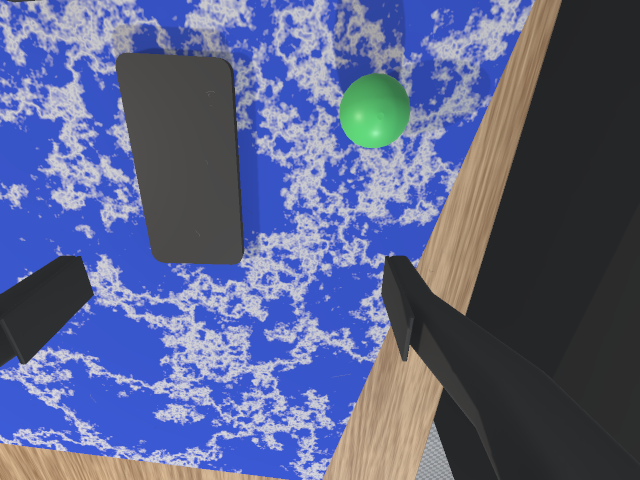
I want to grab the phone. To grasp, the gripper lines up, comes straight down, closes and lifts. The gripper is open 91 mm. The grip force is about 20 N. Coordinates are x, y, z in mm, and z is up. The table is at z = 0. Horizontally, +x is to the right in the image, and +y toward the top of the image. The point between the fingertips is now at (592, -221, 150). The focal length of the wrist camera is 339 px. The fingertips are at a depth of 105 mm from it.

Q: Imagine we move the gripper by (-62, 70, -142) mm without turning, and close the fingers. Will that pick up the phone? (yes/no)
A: no
